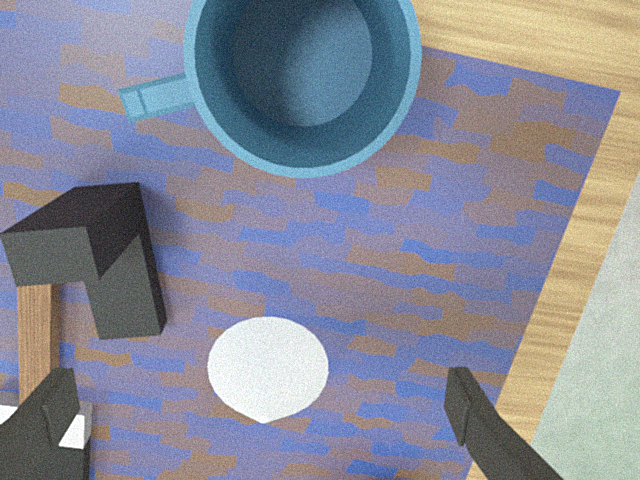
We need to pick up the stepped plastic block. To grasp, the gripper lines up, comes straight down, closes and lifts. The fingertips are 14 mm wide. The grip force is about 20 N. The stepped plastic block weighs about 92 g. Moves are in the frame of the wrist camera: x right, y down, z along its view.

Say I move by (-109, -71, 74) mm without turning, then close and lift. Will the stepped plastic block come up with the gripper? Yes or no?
No

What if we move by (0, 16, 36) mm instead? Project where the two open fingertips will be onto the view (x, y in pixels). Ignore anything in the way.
(125, 404) and (421, 402)

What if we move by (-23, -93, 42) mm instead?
(69, 103) and (358, 108)

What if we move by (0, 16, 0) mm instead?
(77, 443) and (445, 440)

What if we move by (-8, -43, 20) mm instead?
(84, 239) and (408, 241)

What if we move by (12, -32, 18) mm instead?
(141, 272) and (469, 274)

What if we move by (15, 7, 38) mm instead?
(168, 377) and (460, 376)

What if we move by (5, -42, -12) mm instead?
(74, 241) and (473, 244)

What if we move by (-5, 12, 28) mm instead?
(101, 400) and (410, 398)
